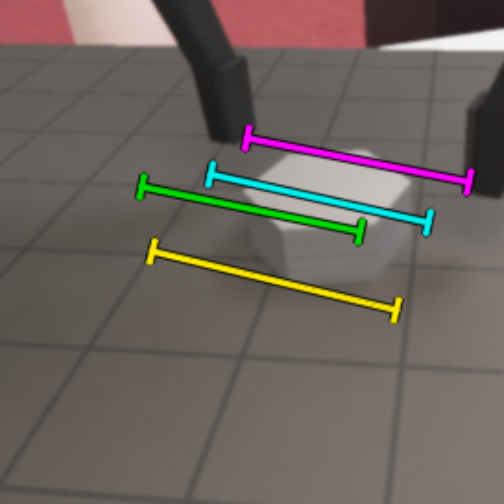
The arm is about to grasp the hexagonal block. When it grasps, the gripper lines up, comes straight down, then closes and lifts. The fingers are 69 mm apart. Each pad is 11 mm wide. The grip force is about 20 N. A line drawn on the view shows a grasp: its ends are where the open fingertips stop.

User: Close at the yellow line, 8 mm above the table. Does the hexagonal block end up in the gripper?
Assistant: No
